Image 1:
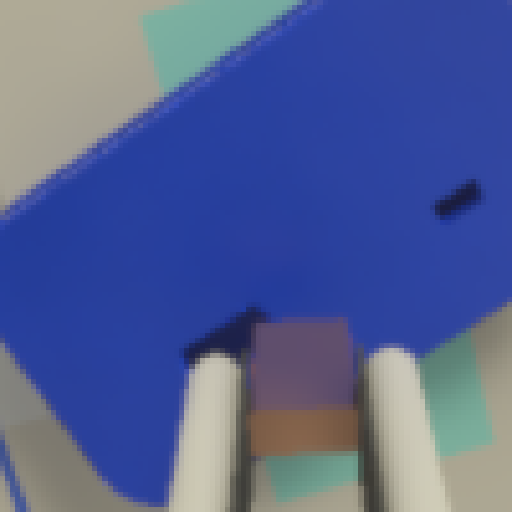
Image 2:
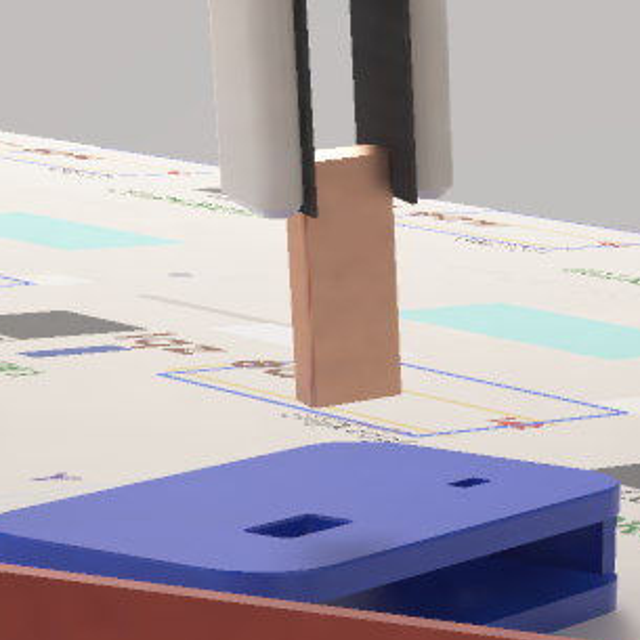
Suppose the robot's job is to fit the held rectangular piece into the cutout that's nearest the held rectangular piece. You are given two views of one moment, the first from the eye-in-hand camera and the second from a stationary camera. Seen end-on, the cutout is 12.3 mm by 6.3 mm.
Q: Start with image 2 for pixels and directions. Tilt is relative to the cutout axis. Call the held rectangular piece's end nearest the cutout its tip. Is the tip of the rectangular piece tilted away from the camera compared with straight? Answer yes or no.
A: yes
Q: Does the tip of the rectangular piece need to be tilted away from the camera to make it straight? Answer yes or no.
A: no
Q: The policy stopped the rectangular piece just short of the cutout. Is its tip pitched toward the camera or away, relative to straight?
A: Its tip is pitched away from the camera.
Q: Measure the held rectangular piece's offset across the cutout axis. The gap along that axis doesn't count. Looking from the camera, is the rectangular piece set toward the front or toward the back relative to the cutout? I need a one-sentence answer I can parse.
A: It is set toward the back.
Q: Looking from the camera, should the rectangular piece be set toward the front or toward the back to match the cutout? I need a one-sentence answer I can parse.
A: It should be set toward the front.
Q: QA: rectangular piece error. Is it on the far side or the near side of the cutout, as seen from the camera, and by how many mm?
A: Far side, 7.1 mm
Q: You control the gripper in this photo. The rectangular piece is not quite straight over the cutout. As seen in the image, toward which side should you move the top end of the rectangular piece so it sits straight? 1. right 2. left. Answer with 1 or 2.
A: 1
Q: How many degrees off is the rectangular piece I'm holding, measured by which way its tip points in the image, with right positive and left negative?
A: 3°
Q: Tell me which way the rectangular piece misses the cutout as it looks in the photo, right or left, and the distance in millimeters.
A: Right, 5.4 millimeters
